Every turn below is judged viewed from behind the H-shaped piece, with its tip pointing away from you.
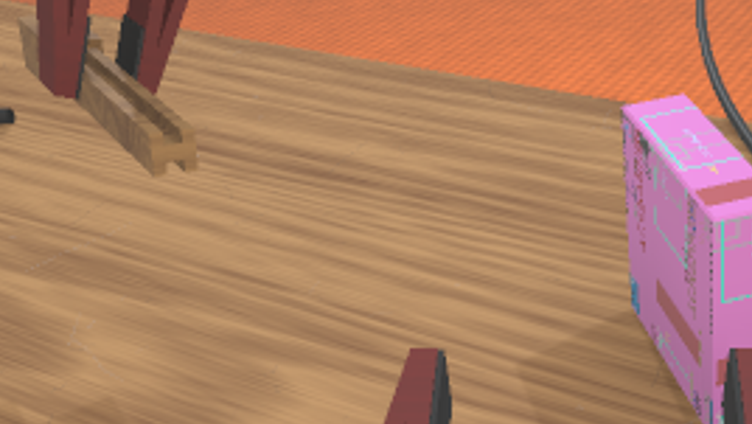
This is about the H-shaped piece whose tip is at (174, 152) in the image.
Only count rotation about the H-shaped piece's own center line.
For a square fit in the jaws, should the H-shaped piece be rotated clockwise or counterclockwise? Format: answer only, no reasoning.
counterclockwise
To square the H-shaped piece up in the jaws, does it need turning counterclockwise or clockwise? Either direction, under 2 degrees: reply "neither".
counterclockwise
